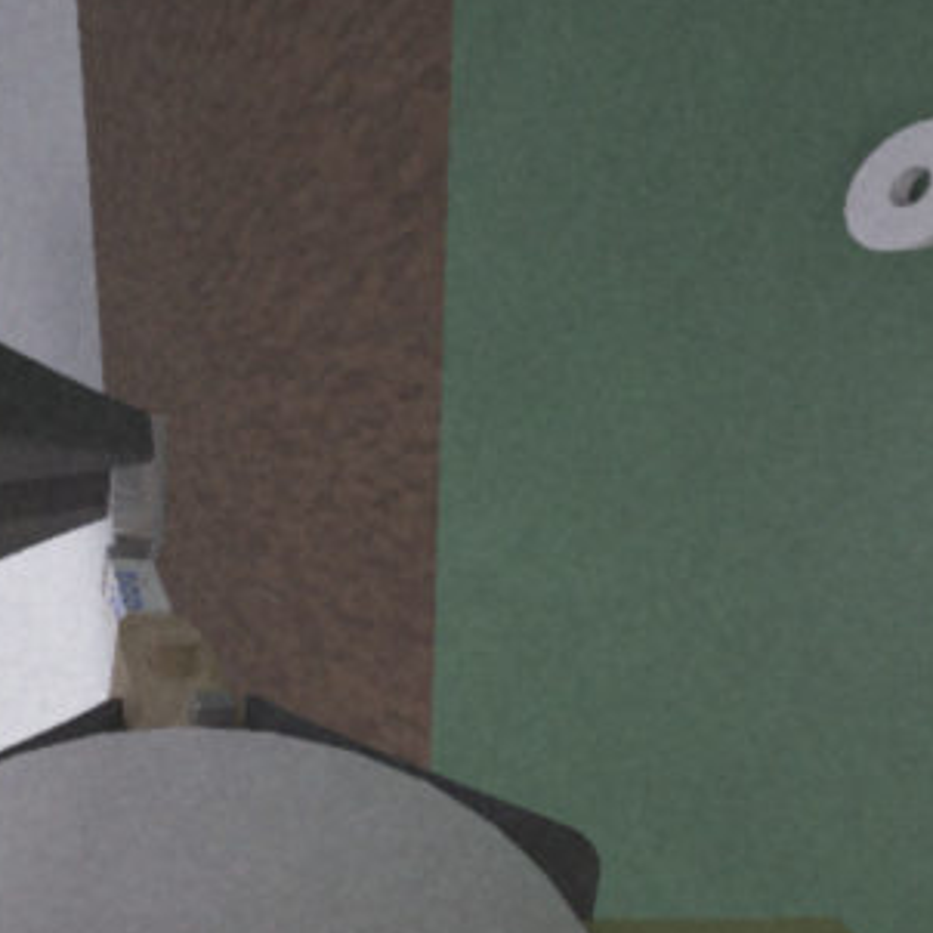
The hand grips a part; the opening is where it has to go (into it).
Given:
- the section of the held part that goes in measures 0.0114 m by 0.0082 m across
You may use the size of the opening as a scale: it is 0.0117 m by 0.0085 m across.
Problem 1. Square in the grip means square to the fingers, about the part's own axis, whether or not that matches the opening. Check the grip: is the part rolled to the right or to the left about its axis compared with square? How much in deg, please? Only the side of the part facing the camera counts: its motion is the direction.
Unclear from this view: probably between 3° right and 31° right. I'd look again from closer, or from another side.
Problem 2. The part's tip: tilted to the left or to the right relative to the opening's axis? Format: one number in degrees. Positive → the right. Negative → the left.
-11
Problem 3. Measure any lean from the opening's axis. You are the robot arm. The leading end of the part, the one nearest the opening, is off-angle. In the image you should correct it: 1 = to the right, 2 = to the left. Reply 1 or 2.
1
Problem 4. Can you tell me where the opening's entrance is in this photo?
(133, 551)
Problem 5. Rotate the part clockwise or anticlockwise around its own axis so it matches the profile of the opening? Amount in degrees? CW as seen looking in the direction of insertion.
Hard to tell from this view: probably between 1° clockwise and 26° anticlockwise. A closer look or another angle would help.
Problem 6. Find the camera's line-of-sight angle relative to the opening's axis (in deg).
57°
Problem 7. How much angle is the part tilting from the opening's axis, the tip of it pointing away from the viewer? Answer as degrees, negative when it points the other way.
30
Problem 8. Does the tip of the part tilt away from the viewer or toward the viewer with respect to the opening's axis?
away
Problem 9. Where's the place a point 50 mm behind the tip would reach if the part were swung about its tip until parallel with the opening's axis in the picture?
(105, 775)
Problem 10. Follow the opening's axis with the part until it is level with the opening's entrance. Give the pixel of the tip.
(120, 553)
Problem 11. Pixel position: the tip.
(119, 565)
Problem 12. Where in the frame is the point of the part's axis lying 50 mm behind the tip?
(163, 699)
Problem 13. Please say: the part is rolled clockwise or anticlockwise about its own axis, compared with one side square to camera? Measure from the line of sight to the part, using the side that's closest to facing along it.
clockwise
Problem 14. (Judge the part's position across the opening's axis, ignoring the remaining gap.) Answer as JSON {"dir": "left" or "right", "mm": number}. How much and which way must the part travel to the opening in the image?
{"dir": "right", "mm": 3.0}
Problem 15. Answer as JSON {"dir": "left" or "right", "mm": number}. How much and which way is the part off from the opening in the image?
{"dir": "left", "mm": 3.0}
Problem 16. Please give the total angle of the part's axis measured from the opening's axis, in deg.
32°
